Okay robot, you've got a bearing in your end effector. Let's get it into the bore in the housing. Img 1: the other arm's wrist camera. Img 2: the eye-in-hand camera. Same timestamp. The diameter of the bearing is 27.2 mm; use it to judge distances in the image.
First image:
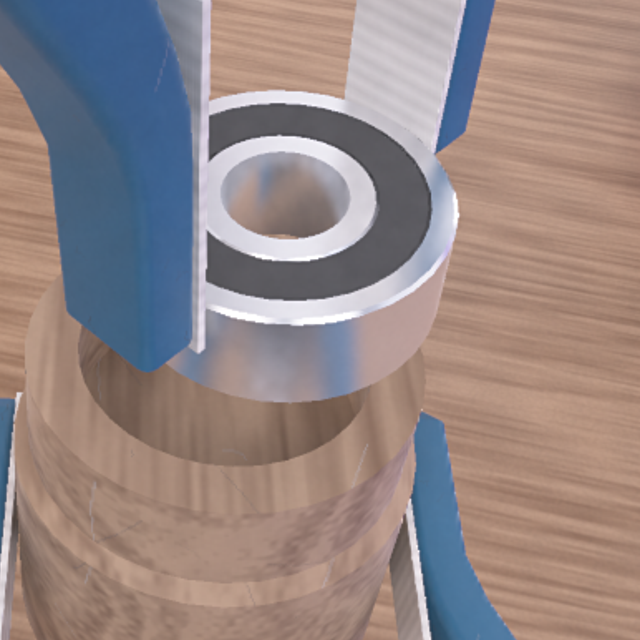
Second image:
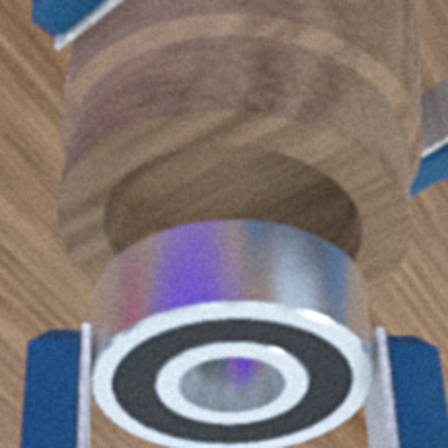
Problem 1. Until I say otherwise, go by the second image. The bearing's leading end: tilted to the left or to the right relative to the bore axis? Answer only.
Left
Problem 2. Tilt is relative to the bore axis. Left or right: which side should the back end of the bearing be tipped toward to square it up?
Left
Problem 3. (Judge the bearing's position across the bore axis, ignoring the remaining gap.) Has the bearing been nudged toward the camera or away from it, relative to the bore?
Toward it
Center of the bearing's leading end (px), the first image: (278, 276)
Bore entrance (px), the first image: (225, 349)
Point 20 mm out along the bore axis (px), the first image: (246, 183)
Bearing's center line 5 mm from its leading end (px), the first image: (281, 234)
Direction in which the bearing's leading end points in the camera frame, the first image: [0.02, 0.66, 0.75]
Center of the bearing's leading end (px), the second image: (228, 304)
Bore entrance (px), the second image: (231, 231)
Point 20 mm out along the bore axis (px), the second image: (219, 390)
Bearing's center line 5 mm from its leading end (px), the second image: (230, 346)
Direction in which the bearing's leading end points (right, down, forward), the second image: [0.00, -0.79, 0.61]
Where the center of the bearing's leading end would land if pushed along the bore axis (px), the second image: (236, 204)
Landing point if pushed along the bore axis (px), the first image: (261, 378)
